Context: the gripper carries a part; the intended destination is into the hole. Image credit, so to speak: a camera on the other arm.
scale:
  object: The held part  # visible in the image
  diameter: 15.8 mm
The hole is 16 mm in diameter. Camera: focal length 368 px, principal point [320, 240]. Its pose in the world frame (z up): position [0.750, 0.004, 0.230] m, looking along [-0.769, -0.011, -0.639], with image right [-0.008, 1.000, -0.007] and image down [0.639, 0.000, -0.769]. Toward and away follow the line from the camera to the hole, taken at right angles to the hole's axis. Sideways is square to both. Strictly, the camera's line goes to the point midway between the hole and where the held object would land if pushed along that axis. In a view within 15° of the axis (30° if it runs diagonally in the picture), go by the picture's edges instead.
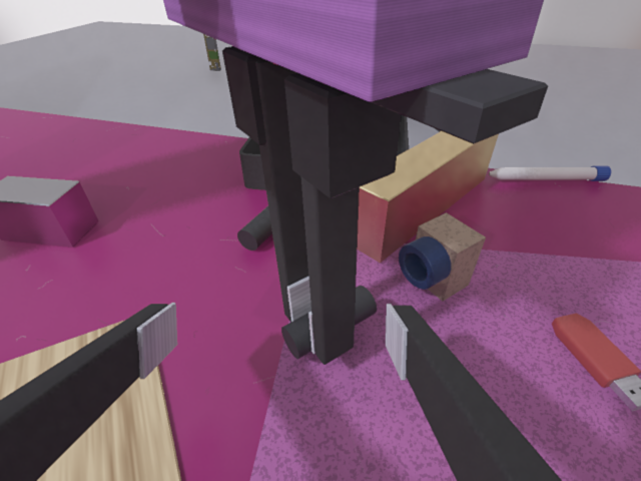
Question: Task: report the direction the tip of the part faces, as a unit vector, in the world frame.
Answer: [-0.56, 0.83, 0.02]

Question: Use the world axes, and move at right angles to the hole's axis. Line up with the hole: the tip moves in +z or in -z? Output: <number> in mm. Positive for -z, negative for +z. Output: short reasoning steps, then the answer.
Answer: Move down in the image ≈ -2.4 mm, along [0.69, 0.47, -0.54]
Move away from the camera ≈ -4.5 mm, along [-0.45, -0.31, -0.84]
z: -2.4 × -0.54 + -4.5 × -0.84 = 5.1 mm
Answer: -5.1

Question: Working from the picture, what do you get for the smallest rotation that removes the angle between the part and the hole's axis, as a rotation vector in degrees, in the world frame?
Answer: [-1, -1, 0]

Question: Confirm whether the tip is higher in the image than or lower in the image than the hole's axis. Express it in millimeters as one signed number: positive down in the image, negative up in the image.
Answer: 2.4

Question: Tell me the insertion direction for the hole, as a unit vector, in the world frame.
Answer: [-0.56, 0.83, 0.00]

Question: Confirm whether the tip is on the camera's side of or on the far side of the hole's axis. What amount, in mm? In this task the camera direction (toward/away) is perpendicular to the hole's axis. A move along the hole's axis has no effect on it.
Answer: 4.5 mm to the far side

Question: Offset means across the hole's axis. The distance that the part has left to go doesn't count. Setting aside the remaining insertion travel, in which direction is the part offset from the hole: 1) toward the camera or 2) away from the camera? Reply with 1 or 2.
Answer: 2

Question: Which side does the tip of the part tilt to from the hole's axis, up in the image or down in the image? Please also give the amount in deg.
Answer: 1° up

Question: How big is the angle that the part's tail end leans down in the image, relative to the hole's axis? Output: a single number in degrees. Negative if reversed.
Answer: 1
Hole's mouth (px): [414, 267]
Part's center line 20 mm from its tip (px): [333, 318]
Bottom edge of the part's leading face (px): [374, 313]
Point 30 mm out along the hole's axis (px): [370, 291]
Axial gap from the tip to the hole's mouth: 31.7 mm
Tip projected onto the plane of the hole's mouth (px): [412, 274]
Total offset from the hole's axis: 5.2 mm
